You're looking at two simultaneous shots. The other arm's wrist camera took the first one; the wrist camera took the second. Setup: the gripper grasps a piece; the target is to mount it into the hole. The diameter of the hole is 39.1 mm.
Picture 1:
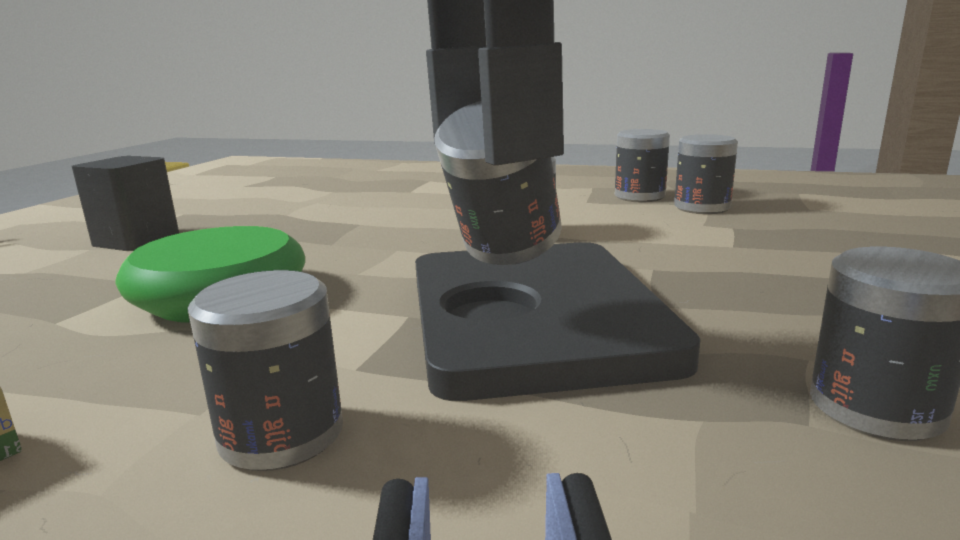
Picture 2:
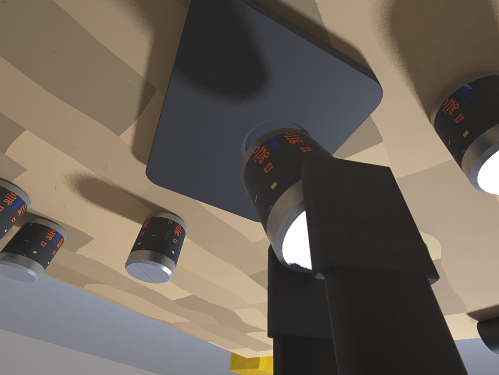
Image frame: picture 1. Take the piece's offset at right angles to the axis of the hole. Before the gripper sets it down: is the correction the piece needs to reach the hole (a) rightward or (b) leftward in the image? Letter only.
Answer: b
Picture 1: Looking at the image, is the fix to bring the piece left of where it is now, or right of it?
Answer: The fix is to bring it left.
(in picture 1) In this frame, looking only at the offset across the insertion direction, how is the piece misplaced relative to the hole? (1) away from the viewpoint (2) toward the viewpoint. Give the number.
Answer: 2
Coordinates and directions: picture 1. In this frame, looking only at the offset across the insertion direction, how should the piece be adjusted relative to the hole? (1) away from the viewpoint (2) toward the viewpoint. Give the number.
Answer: 1
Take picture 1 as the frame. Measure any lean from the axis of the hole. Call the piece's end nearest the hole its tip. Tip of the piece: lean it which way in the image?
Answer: Left
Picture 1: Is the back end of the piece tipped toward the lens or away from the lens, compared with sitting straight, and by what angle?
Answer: Toward the lens, 22°
